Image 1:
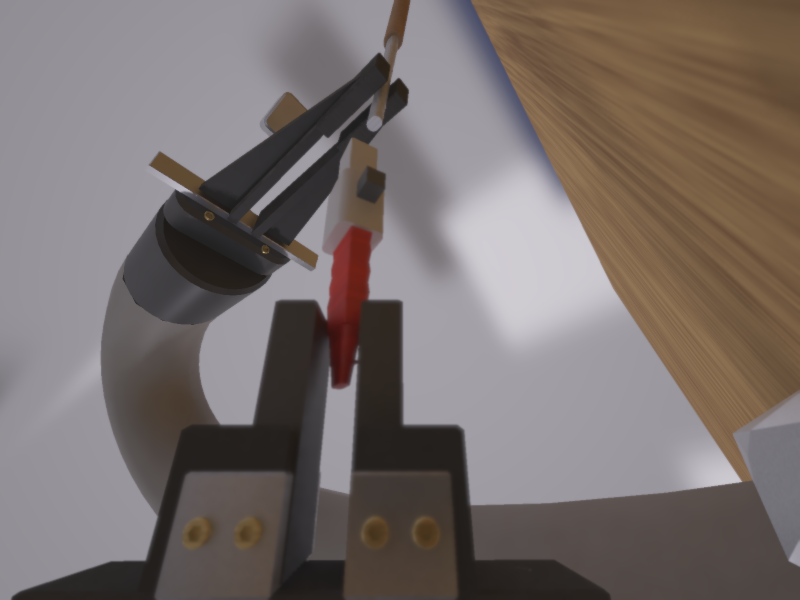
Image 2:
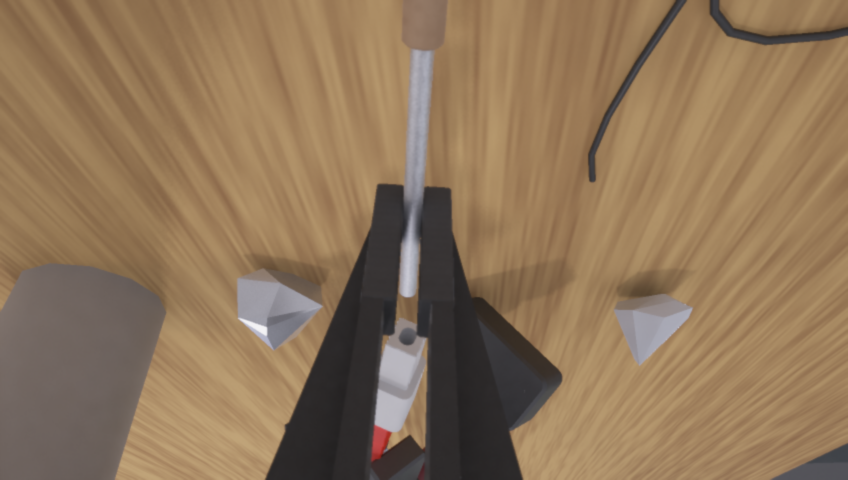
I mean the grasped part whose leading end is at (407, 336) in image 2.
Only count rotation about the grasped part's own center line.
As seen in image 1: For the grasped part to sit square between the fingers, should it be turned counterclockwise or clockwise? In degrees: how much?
counterclockwise, 29°
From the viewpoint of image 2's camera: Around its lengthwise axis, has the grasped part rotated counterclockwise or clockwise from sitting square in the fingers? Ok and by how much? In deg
counterclockwise, 29°
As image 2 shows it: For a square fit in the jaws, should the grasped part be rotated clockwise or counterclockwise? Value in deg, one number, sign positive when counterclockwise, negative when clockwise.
-29
